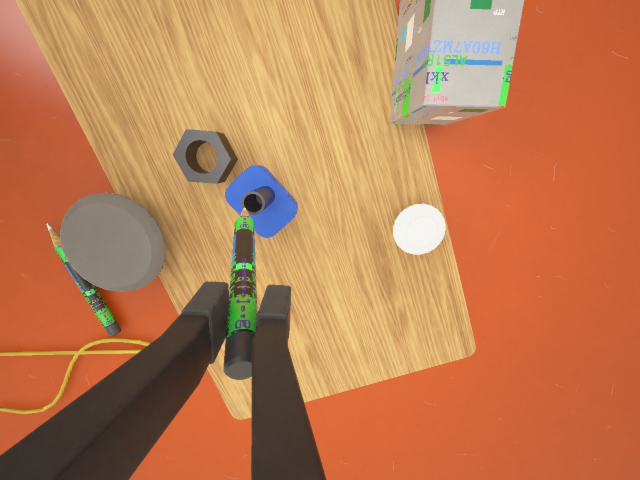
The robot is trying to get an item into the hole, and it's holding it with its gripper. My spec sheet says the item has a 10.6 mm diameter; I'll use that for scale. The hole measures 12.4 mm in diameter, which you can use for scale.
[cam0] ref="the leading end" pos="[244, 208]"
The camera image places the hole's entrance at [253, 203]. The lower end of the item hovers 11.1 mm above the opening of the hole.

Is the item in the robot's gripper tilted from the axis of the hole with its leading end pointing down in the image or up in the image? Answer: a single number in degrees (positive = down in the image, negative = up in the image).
-15.9

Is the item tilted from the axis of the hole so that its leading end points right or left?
left

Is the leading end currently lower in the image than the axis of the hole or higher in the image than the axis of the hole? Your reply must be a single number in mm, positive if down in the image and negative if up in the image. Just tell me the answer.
1.7
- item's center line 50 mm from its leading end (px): [243, 252]
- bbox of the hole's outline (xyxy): [243, 193, 262, 212]
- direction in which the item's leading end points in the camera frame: [-0.21, -0.51, 0.83]
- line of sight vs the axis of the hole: 15.4°
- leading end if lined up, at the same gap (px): [249, 205]
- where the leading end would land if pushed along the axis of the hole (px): [249, 205]
